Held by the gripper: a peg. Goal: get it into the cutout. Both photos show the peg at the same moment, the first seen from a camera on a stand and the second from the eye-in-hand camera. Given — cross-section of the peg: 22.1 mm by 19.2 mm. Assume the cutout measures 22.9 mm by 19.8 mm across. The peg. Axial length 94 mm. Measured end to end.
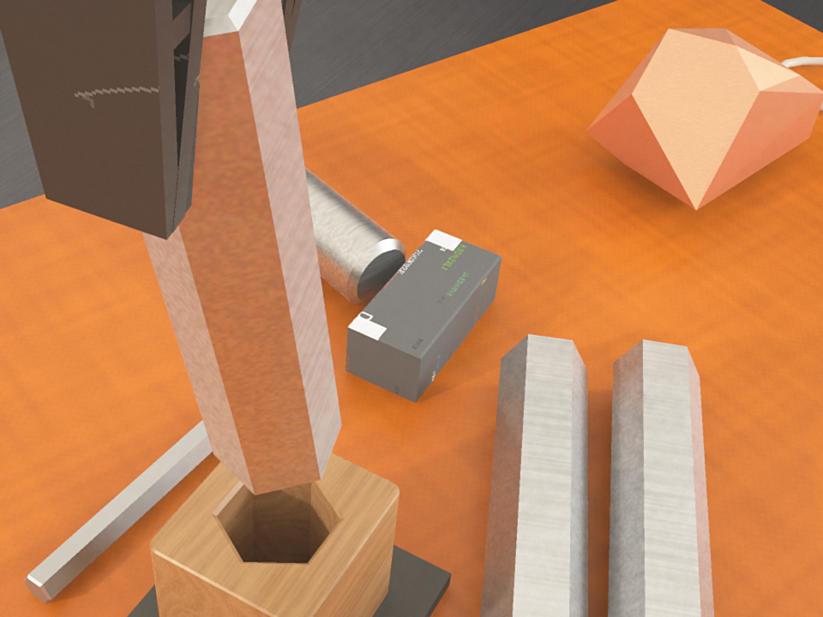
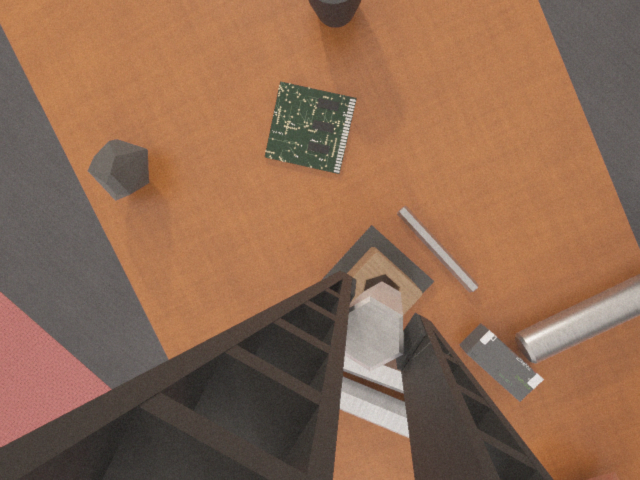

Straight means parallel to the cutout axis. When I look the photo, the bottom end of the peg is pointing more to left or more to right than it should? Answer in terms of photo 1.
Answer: right
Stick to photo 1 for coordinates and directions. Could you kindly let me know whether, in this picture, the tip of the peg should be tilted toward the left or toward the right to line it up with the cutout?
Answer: The tip should be tilted toward the left.
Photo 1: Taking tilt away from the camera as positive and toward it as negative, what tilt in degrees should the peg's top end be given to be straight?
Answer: +9°
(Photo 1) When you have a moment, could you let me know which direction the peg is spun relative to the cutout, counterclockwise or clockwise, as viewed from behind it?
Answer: Counterclockwise
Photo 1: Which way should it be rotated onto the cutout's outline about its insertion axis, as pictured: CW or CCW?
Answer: CW
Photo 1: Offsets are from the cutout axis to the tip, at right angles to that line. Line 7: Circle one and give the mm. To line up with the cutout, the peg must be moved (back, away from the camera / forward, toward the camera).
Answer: Back, away from the camera, 1.4 mm
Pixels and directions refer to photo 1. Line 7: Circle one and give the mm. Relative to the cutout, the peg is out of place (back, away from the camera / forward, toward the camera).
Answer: Forward, toward the camera, 1.4 mm
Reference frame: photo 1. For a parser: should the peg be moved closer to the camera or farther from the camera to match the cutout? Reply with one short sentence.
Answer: It should be moved farther from the camera.
